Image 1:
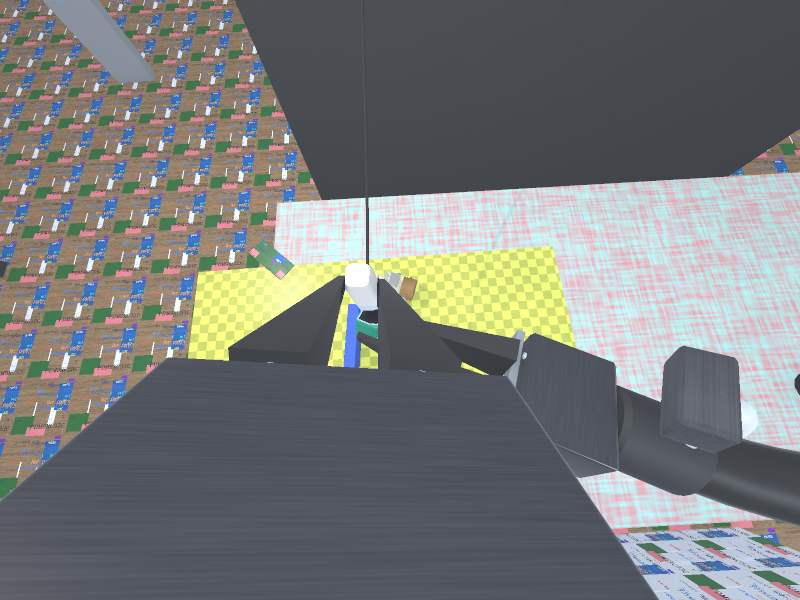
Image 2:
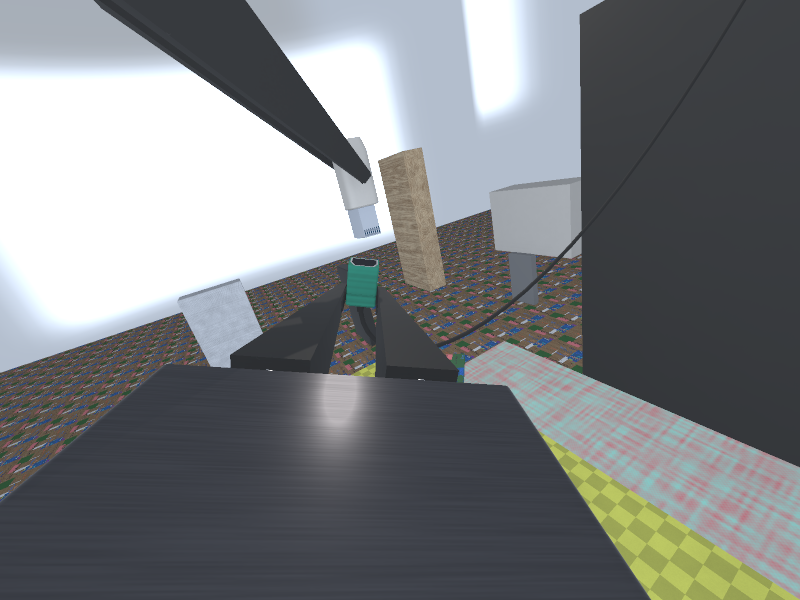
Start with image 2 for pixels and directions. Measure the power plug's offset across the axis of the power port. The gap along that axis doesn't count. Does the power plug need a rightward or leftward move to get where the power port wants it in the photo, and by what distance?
Leftward, 1.4 mm
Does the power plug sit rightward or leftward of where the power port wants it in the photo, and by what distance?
Rightward, 1.4 mm
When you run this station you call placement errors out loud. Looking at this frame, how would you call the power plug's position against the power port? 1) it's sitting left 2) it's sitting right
2
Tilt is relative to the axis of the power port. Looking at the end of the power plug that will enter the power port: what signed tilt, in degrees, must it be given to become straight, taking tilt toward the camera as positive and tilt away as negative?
-5°
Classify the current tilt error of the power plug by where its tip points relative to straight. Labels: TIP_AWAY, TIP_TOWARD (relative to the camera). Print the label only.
TIP_TOWARD
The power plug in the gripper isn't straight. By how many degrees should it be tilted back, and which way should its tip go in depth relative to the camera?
5°, tip away from the camera
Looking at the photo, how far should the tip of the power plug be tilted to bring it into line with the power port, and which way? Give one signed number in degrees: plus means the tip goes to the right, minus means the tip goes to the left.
-20°
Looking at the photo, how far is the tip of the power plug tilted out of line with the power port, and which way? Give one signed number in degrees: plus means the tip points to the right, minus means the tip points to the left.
20°
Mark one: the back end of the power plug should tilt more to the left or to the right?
right
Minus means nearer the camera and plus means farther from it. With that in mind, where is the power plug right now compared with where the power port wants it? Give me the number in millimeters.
+1.7 mm
